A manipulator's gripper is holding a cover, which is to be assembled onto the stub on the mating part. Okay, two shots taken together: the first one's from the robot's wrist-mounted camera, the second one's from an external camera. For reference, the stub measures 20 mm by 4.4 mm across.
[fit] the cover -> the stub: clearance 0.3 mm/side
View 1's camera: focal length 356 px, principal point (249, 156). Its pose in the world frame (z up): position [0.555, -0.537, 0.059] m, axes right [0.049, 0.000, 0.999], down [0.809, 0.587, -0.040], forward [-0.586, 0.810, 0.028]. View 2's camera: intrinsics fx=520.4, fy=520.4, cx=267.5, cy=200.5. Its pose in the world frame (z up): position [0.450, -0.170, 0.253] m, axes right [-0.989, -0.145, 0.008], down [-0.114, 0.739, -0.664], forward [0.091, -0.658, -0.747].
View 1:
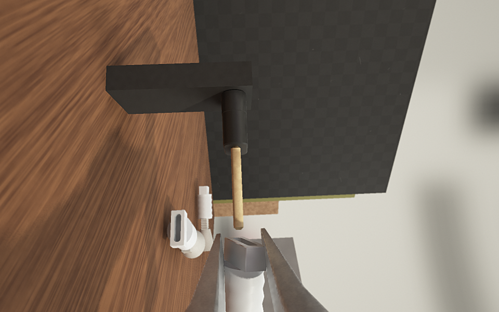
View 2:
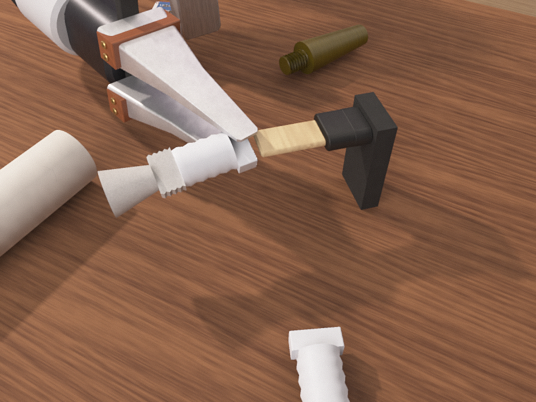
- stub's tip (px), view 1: (238, 229)
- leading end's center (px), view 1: (244, 241)
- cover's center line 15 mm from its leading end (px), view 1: (243, 274)
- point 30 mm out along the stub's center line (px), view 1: (241, 298)
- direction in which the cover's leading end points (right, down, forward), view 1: [0.05, -1.00, 0.06]
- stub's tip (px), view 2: (257, 144)
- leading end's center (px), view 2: (247, 143)
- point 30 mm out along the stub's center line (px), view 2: (203, 154)
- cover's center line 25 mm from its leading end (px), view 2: (205, 158)
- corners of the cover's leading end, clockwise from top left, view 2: (239, 119), (257, 160), (256, 167), (238, 127)
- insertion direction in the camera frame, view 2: [0.96, -0.20, 0.19]
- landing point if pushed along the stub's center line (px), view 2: (257, 141)
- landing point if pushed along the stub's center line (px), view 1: (244, 229)
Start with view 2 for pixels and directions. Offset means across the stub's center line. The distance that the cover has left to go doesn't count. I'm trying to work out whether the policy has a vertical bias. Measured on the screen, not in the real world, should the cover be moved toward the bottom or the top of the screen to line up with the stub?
Bottom
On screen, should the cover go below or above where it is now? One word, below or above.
below
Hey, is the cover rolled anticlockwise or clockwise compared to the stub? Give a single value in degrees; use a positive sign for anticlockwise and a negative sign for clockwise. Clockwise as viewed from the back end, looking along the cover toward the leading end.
-24
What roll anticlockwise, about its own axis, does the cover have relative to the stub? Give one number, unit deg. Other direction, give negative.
-24
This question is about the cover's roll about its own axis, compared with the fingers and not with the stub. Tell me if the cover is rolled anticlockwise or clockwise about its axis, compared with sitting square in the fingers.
clockwise
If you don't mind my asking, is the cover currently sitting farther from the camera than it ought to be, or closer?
closer
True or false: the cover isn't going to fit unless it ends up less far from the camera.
False
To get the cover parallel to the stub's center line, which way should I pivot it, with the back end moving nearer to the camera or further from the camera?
further
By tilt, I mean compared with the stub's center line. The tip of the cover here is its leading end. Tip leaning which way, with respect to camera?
Away from the camera.
